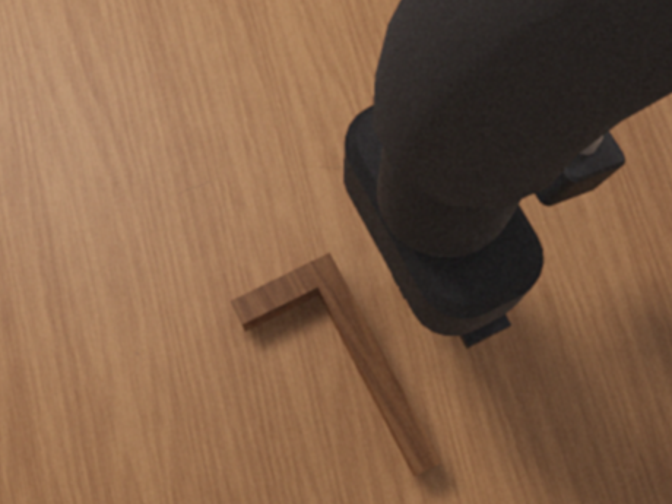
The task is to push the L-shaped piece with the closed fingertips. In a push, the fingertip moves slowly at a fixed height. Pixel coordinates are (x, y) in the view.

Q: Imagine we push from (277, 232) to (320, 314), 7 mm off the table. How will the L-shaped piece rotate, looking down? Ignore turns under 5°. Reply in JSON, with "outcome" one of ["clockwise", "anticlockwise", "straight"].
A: {"outcome": "straight"}
